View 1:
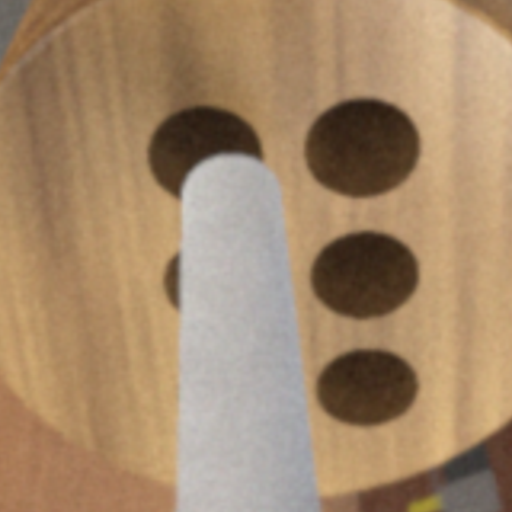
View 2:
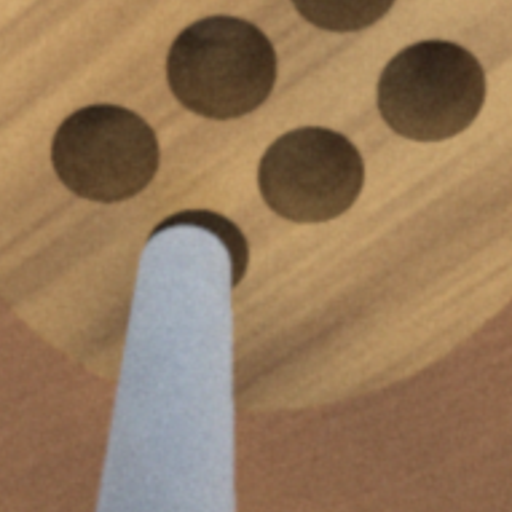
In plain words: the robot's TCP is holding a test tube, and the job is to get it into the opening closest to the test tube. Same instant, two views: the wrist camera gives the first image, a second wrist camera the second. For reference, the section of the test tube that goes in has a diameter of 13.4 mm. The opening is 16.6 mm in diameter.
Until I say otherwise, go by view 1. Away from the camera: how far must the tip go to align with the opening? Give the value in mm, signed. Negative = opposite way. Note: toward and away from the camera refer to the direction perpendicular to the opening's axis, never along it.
-0.4
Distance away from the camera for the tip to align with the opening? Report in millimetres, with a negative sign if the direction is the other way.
-0.4
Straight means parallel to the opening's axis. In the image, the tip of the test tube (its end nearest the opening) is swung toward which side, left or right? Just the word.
left
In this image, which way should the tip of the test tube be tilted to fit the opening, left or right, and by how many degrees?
Right, 3 degrees
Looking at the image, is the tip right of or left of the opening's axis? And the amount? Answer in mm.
right, 3.9 mm
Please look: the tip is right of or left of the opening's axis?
right
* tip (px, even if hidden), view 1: [231, 192]
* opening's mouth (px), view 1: [205, 157]
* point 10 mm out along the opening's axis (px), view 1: [202, 195]
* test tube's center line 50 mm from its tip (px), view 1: [246, 477]
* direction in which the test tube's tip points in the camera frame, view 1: [-0.05, -0.47, 0.88]
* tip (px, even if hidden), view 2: [185, 264]
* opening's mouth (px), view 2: [196, 256]
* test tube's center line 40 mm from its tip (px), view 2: [170, 457]
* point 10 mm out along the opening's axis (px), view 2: [196, 293]
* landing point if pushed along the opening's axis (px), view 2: [186, 235]
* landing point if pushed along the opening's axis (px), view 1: [232, 161]
